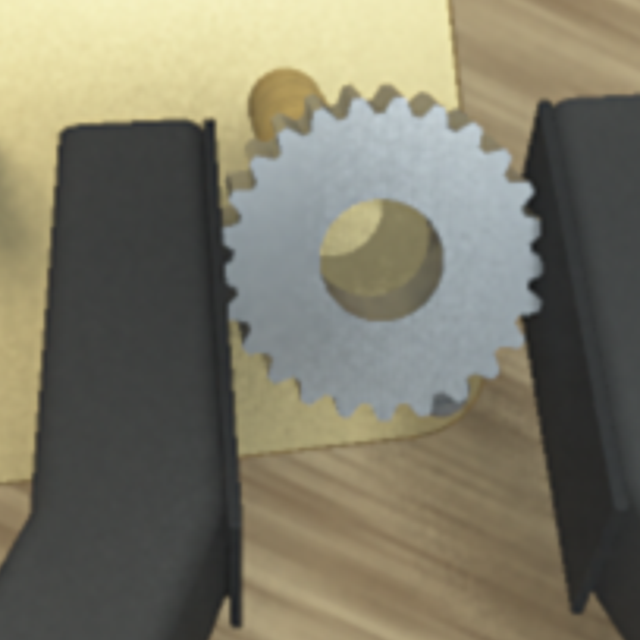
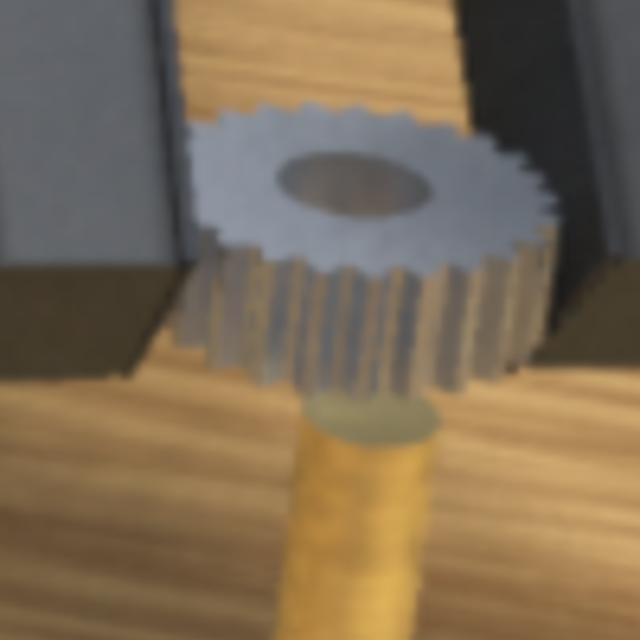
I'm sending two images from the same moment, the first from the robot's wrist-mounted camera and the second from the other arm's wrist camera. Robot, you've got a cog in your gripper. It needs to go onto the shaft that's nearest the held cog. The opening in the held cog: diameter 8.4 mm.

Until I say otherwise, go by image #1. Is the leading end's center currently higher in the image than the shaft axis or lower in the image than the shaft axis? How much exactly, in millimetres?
1.1 mm lower
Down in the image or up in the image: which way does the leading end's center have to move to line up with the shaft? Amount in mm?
1.1 mm up
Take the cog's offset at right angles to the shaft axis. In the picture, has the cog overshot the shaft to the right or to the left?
It has overshot to the right.
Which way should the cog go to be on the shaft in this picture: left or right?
left
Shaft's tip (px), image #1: (329, 204)
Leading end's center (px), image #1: (369, 237)
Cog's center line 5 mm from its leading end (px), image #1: (377, 253)
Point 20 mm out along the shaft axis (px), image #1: (357, 266)
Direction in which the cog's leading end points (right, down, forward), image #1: [0.02, -0.11, 0.99]
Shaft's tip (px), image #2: (371, 412)
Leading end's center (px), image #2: (339, 303)
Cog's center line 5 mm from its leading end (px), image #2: (348, 221)
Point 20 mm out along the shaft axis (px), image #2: (414, 81)
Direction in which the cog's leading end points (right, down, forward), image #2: [-0.07, 0.91, 0.40]
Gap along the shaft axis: 6.2 mm
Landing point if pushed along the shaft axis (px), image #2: (327, 402)
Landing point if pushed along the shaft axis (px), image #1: (360, 219)
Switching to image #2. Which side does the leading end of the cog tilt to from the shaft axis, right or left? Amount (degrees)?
0 degrees
